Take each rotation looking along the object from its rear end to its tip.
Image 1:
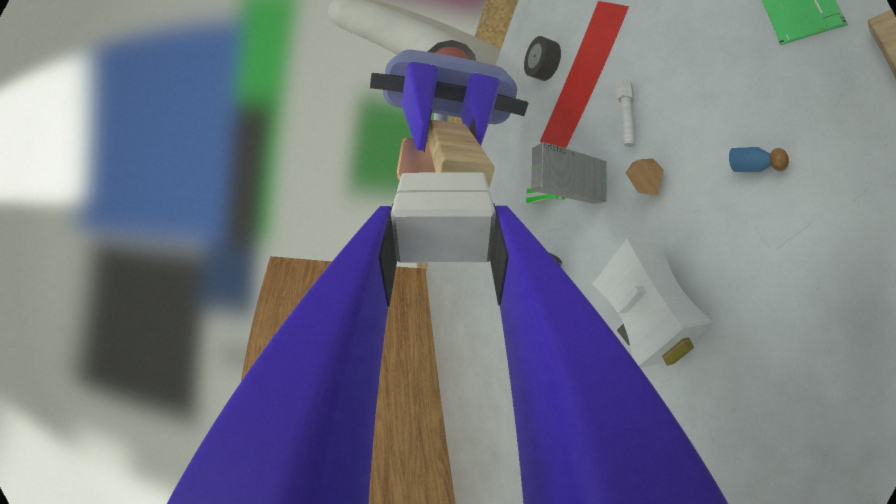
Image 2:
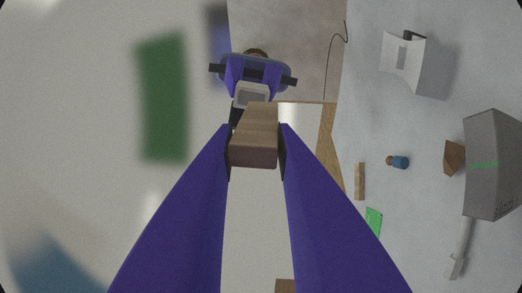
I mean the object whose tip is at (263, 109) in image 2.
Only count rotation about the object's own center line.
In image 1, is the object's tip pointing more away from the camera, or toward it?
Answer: toward

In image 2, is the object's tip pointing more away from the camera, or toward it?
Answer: away

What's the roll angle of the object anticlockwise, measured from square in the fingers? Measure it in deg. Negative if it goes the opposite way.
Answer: -1
